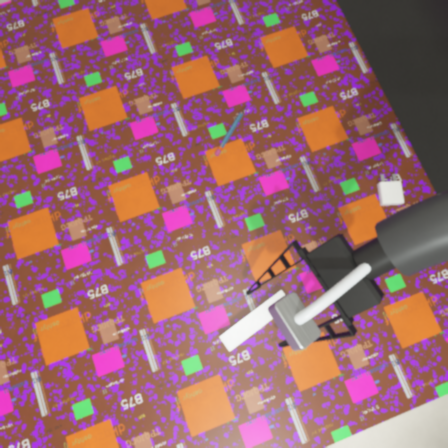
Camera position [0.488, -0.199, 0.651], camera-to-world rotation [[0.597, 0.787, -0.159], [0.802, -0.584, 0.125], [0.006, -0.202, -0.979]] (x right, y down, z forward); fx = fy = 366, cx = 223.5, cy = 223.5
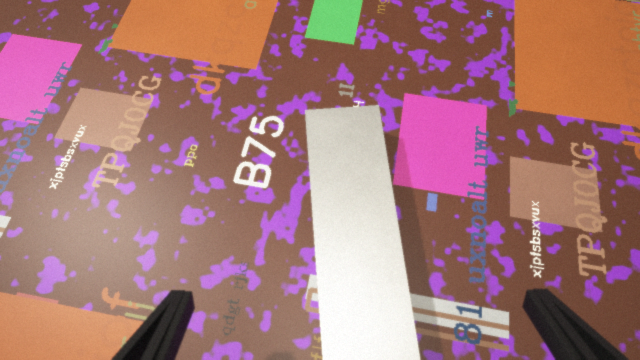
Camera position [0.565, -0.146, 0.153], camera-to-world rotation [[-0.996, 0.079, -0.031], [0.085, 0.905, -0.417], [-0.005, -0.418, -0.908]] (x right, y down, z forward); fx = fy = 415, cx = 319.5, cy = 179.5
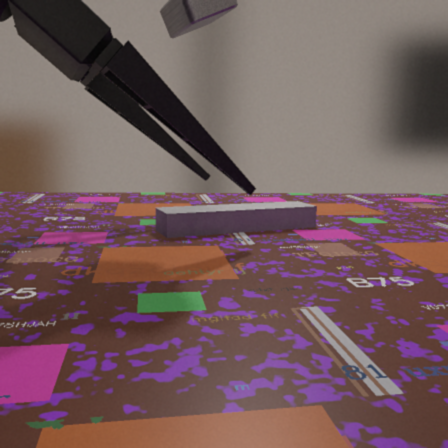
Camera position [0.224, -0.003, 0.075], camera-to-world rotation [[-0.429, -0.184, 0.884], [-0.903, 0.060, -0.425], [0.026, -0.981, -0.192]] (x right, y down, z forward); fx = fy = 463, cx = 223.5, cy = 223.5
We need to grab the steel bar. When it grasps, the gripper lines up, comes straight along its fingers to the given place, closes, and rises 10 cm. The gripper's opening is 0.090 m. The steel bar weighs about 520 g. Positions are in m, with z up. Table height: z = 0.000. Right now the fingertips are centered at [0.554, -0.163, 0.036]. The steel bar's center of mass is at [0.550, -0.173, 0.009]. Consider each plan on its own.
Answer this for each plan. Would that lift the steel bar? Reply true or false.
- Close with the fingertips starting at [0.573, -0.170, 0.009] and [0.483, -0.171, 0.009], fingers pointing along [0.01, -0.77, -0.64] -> true
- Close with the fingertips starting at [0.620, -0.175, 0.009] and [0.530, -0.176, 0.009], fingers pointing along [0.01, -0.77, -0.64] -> true
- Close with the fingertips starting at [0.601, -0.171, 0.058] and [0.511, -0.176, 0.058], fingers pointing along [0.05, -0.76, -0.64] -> false
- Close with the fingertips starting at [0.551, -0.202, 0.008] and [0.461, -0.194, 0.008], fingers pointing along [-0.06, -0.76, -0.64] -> false
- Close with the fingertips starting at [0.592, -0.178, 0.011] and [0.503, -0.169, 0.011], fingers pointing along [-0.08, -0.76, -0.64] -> true
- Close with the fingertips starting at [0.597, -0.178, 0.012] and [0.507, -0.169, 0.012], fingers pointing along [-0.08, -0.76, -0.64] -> true
